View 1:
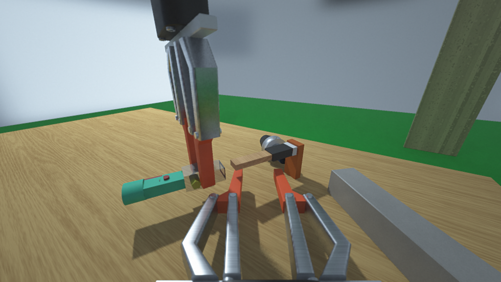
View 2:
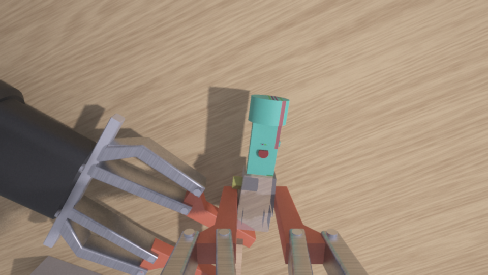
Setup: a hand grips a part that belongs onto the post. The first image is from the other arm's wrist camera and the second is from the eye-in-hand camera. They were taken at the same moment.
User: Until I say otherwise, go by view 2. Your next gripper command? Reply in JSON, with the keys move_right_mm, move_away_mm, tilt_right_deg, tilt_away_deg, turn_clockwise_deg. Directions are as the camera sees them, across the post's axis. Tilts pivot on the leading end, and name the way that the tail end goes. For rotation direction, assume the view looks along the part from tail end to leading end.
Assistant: {"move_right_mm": -10.7, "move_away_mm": -8.4, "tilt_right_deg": -3, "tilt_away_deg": 0, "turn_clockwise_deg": 2}
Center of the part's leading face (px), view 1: (222, 169)
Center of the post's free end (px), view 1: (233, 165)
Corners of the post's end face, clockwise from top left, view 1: (230, 159), (235, 165), (235, 170), (230, 164)
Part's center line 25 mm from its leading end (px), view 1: (195, 176)
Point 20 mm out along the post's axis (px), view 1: (211, 171)
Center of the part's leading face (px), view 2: (251, 224)
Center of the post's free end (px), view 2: (232, 241)
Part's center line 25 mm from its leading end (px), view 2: (257, 187)
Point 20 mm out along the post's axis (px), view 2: (234, 211)
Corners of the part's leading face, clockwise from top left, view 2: (236, 216), (266, 219), (268, 232), (235, 229)
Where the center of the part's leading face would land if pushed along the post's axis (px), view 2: (251, 233)
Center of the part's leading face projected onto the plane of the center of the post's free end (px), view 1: (228, 167)
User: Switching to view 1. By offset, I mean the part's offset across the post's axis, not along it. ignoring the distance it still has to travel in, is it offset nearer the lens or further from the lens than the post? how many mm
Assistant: further from the lens, 13.5 mm
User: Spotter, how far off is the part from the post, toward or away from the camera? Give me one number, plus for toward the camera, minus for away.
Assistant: -13.5 mm
